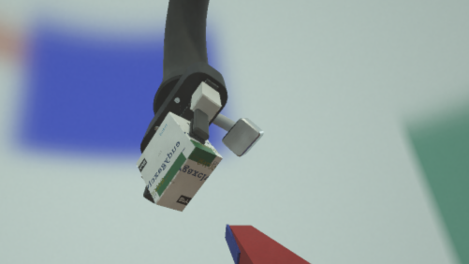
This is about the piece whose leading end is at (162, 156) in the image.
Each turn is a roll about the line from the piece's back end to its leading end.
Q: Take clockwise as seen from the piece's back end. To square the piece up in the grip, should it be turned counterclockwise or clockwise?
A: counterclockwise
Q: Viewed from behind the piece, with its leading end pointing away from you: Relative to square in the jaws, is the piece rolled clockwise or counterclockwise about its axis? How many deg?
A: 4.6° clockwise
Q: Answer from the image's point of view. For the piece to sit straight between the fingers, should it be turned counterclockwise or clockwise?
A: clockwise
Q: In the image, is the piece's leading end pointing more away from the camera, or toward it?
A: toward
